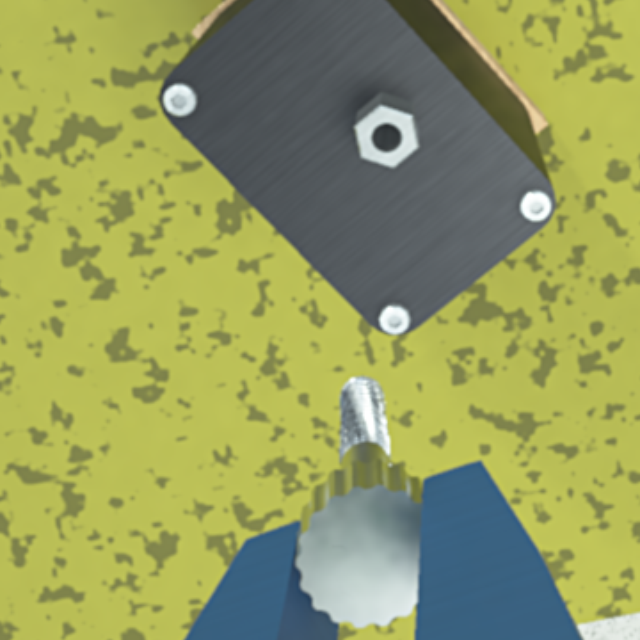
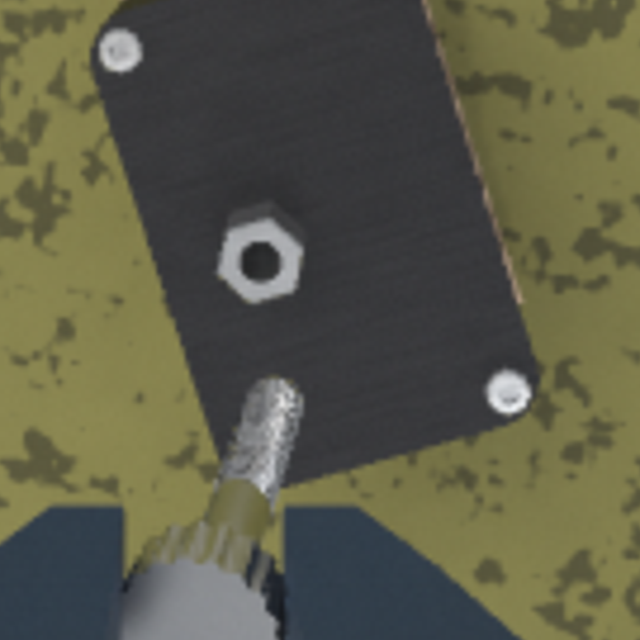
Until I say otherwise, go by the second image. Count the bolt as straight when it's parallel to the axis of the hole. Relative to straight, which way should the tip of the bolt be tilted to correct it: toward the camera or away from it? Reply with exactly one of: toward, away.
away
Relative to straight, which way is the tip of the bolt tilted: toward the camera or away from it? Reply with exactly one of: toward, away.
toward
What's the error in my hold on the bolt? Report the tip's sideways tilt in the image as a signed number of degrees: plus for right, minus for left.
7.3°
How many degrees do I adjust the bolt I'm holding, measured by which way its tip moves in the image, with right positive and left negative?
-7.3°
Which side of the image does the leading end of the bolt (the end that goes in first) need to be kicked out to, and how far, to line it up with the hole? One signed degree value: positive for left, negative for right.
7.3°
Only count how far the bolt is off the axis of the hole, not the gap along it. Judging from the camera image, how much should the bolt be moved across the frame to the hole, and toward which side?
3.9 mm toward the left
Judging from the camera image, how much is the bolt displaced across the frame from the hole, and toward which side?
3.9 mm toward the right
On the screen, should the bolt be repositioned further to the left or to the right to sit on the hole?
It should be repositioned further to the left.
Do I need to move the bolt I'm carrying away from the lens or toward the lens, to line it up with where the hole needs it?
I need to move it away from the lens.
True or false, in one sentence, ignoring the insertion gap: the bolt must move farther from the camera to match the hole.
True, it must move farther from the camera.
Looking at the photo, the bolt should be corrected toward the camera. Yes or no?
No
